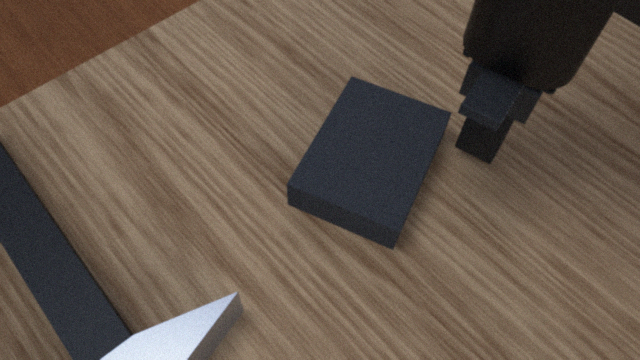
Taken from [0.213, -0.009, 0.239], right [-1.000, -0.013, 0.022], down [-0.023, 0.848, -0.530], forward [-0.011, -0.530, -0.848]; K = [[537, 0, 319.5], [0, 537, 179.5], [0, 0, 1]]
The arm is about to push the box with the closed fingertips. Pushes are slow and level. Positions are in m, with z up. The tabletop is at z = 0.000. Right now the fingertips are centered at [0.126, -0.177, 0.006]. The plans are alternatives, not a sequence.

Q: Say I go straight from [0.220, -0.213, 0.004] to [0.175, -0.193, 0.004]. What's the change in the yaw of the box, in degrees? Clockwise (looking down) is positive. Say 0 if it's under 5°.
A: 33

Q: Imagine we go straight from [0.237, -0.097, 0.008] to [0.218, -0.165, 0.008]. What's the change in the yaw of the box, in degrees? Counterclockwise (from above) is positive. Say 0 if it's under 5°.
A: -23

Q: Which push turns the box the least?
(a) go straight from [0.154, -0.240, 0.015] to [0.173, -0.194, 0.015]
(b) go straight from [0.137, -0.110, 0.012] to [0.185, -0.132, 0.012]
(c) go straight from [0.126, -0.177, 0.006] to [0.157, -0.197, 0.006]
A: (a)

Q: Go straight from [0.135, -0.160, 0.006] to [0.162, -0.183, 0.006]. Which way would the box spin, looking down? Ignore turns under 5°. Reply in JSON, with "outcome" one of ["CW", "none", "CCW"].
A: {"outcome": "CCW"}

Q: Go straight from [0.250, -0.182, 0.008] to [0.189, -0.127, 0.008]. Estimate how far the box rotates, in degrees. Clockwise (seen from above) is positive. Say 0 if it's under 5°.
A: -47

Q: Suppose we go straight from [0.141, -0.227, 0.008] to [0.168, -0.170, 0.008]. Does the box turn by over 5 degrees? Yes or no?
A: Yes

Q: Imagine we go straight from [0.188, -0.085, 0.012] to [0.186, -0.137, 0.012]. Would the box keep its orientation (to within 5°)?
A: Yes.
